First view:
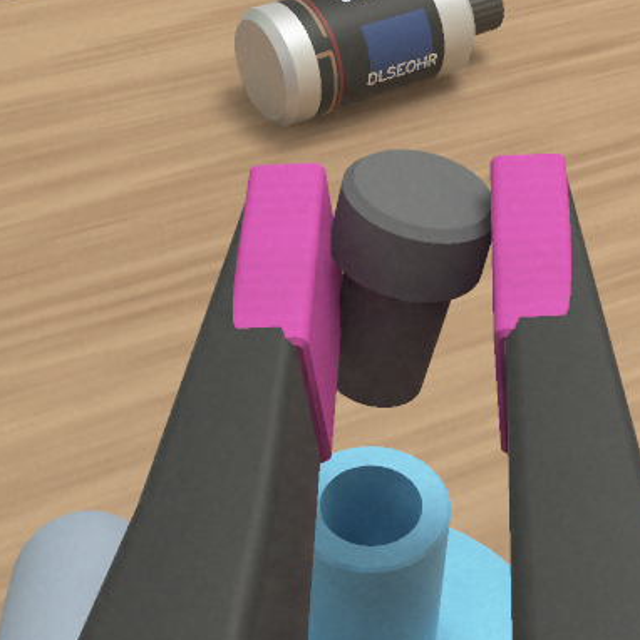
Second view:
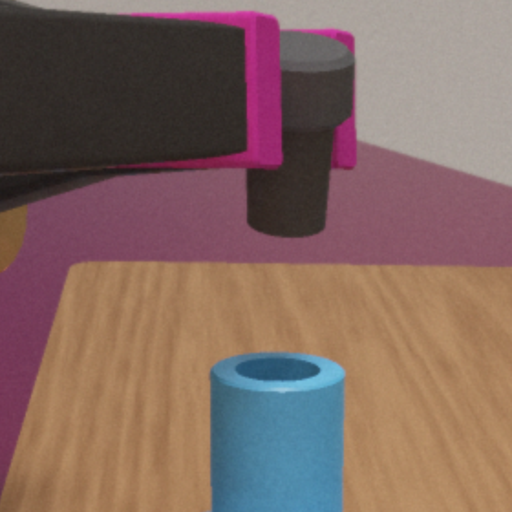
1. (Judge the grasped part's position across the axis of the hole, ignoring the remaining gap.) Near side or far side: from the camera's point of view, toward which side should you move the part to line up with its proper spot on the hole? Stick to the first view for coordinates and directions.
Near side
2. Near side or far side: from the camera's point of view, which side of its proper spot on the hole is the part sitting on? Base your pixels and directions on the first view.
Far side
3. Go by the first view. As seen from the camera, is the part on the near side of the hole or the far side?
far
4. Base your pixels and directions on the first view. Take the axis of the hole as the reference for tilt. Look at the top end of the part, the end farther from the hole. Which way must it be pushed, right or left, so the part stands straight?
Left
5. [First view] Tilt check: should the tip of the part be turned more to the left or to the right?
right
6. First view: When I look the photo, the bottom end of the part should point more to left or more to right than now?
right
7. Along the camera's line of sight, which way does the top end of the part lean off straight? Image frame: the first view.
Away from the camera
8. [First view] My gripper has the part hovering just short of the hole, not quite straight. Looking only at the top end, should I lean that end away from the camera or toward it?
Toward the camera.
